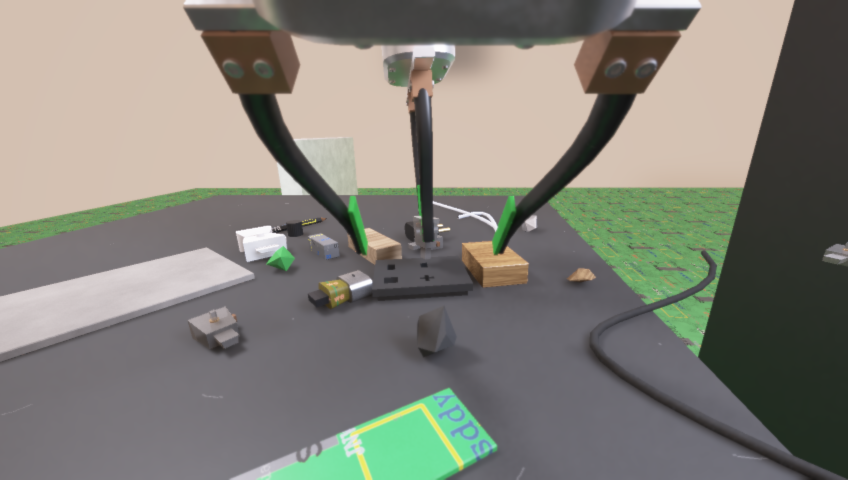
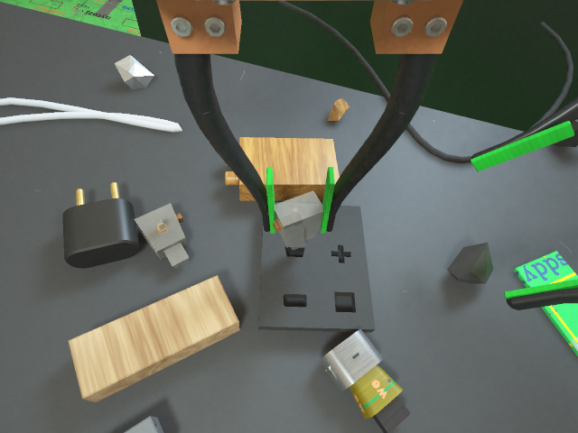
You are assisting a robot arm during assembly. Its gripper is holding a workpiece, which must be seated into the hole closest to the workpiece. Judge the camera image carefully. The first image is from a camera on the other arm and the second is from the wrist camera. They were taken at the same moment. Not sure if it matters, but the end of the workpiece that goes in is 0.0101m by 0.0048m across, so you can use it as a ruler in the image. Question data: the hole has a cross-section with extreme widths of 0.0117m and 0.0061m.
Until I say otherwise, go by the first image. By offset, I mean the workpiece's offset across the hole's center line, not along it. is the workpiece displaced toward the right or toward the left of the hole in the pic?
toward the right

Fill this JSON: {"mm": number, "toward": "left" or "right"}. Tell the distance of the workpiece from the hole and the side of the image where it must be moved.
{"mm": 1, "toward": "left"}

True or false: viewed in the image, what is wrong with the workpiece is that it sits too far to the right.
True

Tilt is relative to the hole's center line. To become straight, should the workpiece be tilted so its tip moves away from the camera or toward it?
It should be tilted so its tip moves away from the camera.

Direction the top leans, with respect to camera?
Away from the camera.

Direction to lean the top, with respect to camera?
Toward the camera.
